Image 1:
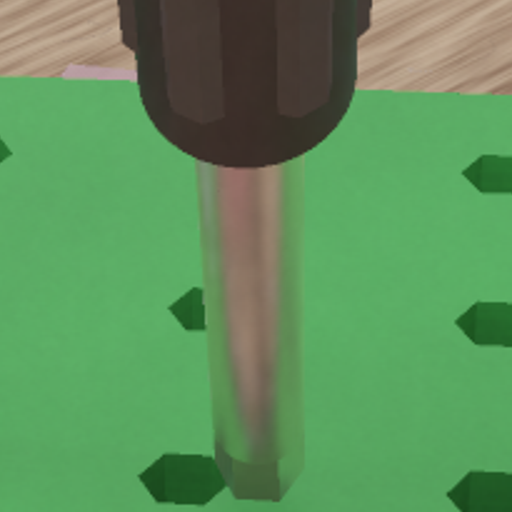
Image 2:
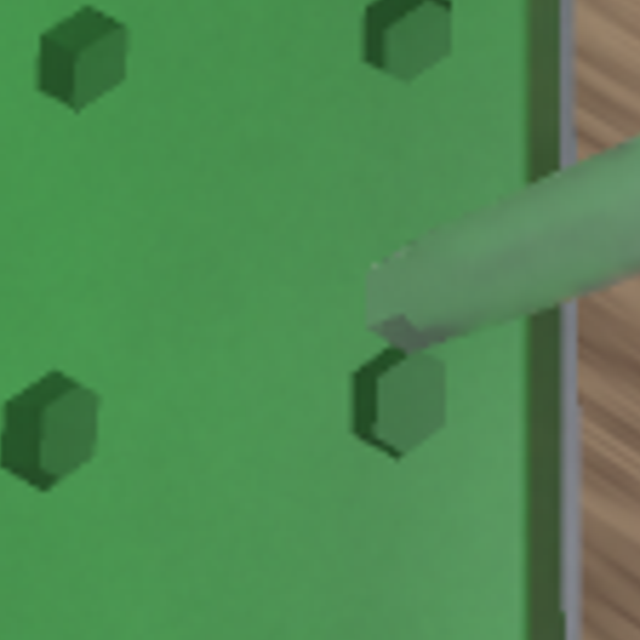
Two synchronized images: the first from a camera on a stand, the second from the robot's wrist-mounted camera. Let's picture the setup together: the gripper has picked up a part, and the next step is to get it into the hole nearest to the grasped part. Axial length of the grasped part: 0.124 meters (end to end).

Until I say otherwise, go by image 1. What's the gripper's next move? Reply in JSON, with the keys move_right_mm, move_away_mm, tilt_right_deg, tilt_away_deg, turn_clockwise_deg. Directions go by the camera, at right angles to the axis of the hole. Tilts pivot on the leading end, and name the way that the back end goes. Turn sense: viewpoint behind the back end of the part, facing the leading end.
{"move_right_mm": -7.0, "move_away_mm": 1.6, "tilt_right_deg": 2, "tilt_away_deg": 29, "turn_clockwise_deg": 0}
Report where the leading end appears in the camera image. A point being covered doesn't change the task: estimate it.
[259, 466]
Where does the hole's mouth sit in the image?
[184, 479]
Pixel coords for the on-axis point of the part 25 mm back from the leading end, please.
[256, 348]
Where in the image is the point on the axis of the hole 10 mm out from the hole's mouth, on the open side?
[184, 392]
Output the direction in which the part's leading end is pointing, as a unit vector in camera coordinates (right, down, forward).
[0.11, 0.42, 0.90]
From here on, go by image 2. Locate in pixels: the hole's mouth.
[399, 398]
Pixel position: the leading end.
[407, 298]
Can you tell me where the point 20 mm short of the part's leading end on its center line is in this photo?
[493, 264]
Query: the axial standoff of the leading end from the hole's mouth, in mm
2.8
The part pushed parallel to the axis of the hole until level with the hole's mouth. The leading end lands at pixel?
[414, 300]
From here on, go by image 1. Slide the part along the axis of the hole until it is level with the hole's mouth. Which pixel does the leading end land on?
[259, 490]
